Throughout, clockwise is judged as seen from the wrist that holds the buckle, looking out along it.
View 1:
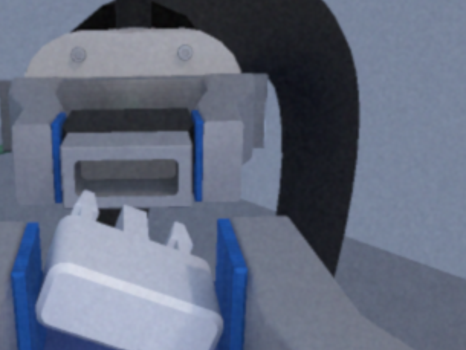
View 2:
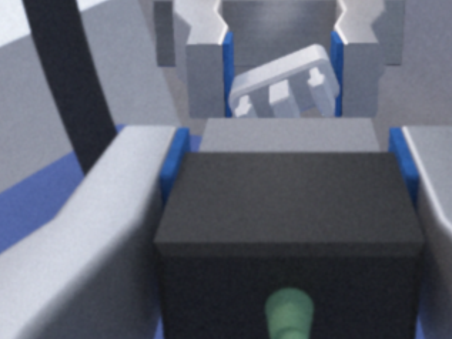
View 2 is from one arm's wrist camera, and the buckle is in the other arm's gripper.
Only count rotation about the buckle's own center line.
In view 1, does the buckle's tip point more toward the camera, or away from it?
Away

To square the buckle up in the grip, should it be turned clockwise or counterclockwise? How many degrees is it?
Counterclockwise, 22 degrees

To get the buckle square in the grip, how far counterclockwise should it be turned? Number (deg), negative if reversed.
22
